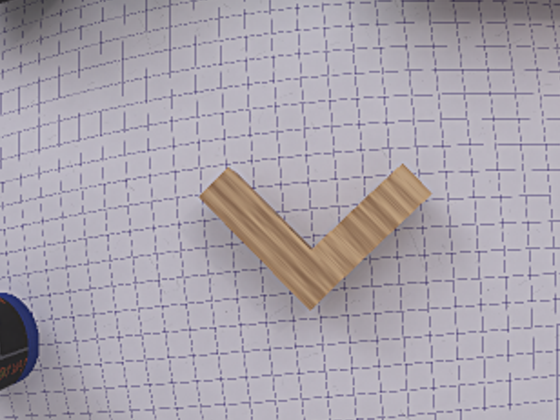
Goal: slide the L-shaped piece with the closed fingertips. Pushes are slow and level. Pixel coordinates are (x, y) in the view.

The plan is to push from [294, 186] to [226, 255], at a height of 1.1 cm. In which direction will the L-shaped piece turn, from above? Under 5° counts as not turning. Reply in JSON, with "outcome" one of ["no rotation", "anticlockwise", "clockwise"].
{"outcome": "anticlockwise"}
